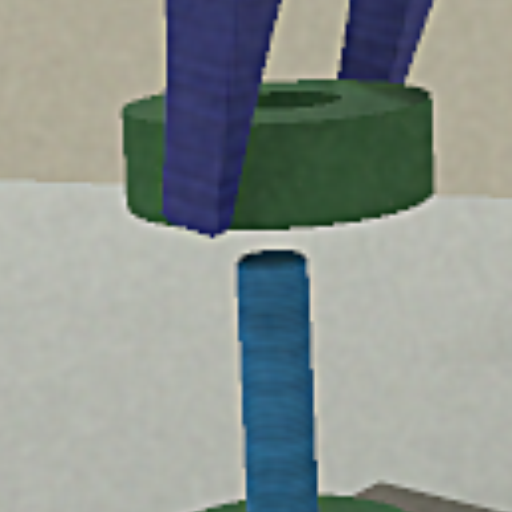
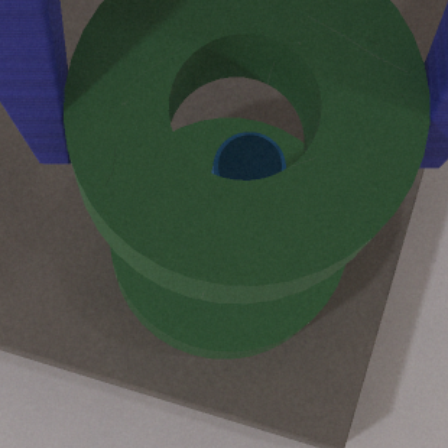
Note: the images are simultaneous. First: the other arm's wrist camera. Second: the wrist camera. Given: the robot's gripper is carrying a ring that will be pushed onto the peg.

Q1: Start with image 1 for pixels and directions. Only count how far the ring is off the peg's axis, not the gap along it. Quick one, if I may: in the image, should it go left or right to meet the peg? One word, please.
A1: left
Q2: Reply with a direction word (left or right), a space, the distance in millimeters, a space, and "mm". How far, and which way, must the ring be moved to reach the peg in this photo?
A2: left 1.4 mm
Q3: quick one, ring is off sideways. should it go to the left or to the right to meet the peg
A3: to the left
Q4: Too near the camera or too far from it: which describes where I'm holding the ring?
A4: Too far from it.
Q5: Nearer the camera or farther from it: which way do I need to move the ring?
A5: Nearer the camera.
